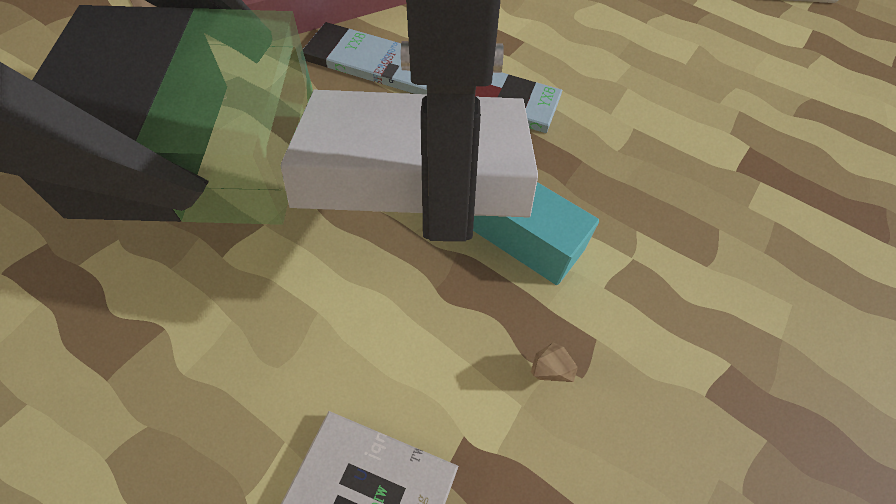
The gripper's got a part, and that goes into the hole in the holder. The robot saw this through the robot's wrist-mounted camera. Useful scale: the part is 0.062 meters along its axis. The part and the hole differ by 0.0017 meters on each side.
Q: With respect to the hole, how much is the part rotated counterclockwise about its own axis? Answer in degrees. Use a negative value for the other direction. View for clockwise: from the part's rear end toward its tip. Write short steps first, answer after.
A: Across its tip, its midline runs from [298, 122] to [306, 165]
Matched to the hole, that would run from [297, 126] to [307, 161]
So it's rolled about 16° clockwise
Answer: -16
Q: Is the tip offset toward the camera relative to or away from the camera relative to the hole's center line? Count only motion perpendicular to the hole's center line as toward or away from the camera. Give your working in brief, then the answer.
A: Tip at [302, 144], hole at [288, 116]
Gap along the axis ≈ 6.7 mm
Pushed straight in, it lands at [277, 144]
Its miss has a component of 11.4 px toward the camera
Scale that way ≈ 1.08 px/mm
Offset = 11.4 / 1.08 = 10.6 mm
Answer: toward
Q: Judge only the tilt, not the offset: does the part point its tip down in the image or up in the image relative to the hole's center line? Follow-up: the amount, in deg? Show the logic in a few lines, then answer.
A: Tip at [302, 144]
50 mm back along its center line: [484, 152]
If it were straight, that would be at [484, 149]
The difference has a component of 2.5 px down in the image
At about 3.71 px/mm, that's 2.5 / 3.71 = 0.7 mm
Its rear end leans asin(0.7 / 50) = 1° that way, so its tip points up in the image
Answer: up, 1°
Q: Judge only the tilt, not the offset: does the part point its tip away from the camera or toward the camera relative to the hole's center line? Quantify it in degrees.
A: 0°
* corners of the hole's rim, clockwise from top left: [294, 42], [306, 87], [281, 194], [264, 153]
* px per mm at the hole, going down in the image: 3.6
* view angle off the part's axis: 75°
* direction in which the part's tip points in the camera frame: [-1.00, -0.04, -0.02]
